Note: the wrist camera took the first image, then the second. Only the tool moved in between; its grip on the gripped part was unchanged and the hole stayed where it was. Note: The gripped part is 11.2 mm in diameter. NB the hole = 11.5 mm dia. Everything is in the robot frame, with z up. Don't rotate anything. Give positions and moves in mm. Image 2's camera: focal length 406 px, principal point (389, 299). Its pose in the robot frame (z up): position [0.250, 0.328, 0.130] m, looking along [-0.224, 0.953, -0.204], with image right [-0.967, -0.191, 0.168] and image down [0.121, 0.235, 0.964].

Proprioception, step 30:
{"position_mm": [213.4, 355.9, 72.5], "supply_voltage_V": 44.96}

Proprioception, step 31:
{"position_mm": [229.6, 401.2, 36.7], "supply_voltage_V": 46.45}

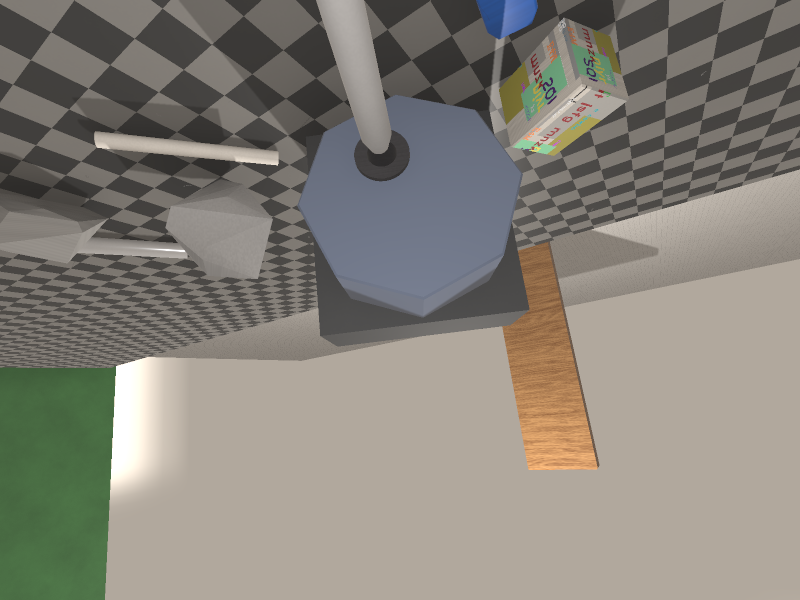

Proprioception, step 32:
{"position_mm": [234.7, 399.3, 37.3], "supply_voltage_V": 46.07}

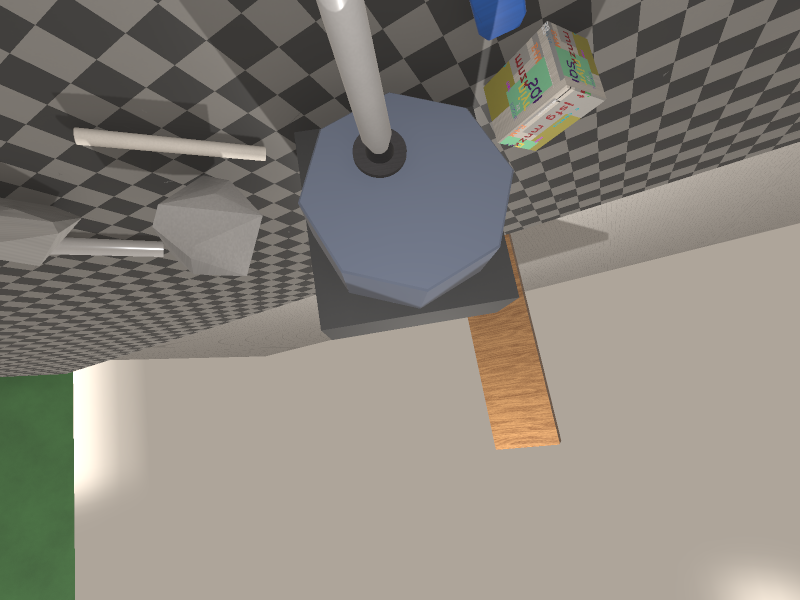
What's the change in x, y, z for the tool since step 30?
[21.3, 43.4, -35.2]

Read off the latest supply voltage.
46.07 V
